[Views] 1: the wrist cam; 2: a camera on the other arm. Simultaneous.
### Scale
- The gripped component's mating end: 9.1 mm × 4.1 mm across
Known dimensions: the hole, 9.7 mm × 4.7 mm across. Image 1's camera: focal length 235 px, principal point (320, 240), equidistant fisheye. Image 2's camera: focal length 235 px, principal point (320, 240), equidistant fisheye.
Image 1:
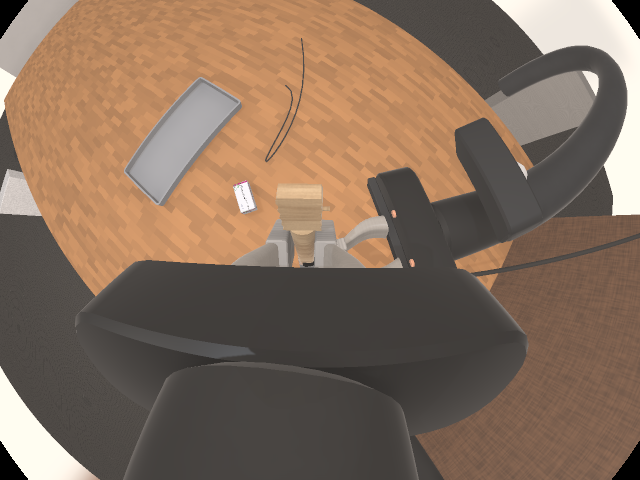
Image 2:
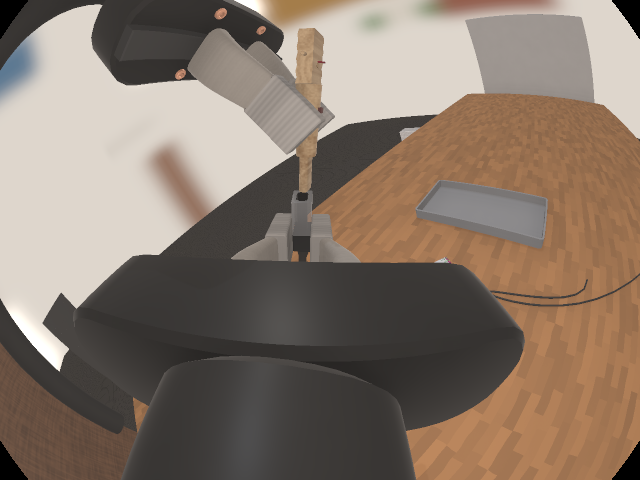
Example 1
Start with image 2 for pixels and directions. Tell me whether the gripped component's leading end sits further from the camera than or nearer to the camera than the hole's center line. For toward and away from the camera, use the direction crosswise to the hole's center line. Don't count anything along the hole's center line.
further
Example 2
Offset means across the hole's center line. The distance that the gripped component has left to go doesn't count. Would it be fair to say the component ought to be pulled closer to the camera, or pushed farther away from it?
pulled
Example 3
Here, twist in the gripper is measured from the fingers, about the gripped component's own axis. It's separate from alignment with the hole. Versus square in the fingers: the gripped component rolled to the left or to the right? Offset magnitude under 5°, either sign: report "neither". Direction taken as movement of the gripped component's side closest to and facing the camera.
neither
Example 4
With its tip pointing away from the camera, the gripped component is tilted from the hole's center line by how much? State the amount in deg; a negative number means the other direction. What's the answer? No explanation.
0
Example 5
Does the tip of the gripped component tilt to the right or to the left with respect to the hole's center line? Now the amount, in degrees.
left, 1°
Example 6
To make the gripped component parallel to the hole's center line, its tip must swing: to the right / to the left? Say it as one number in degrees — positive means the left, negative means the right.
-1
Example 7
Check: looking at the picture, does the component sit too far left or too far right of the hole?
Too far right
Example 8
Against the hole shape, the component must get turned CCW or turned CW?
CCW
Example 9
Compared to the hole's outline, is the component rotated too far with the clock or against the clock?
with
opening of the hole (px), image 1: (310, 261)
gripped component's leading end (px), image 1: (306, 259)
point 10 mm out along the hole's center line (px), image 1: (310, 256)
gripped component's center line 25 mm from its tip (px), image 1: (304, 243)
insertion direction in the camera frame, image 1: [-0.02, 0.37, 0.93]
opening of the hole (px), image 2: (302, 196)
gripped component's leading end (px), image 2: (305, 188)
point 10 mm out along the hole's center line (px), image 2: (302, 175)
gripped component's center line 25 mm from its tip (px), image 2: (306, 135)
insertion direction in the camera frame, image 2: [-0.03, 0.82, 0.57]
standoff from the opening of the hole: 2.8 mm
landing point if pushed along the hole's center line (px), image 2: (305, 194)
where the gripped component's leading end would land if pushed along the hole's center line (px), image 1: (306, 260)
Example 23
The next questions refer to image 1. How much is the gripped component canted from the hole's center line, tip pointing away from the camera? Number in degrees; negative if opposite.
-1
